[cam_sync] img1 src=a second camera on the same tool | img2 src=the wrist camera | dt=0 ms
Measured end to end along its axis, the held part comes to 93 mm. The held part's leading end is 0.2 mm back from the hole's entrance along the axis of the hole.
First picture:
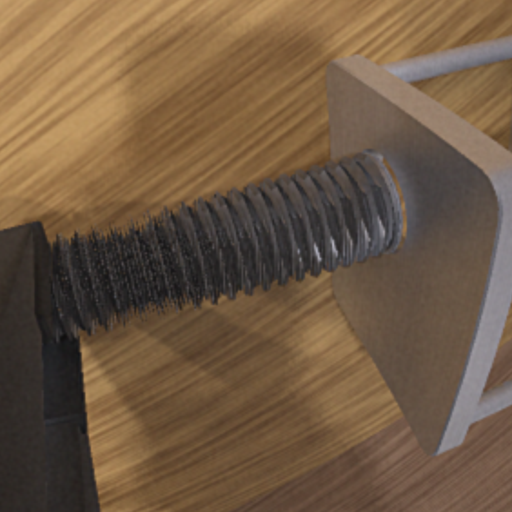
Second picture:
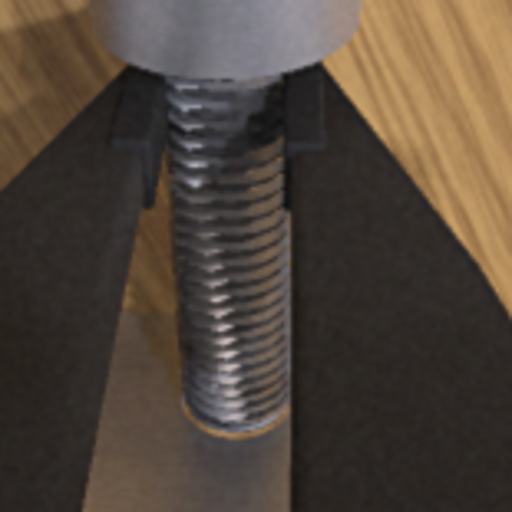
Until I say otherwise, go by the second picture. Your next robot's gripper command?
It's lined up and straight, so slide it straight in.
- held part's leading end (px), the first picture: [379, 202]
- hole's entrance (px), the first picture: [379, 201]
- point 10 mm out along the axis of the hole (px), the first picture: [333, 215]
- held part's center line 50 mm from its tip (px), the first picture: [123, 272]
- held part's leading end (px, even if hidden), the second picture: [236, 396]
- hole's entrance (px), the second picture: [237, 396]
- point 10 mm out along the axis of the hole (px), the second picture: [235, 359]
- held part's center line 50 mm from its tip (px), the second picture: [230, 180]
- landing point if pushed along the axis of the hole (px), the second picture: [237, 397]
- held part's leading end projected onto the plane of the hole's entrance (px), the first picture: [379, 202]
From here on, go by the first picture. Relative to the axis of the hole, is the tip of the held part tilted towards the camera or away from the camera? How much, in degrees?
0°
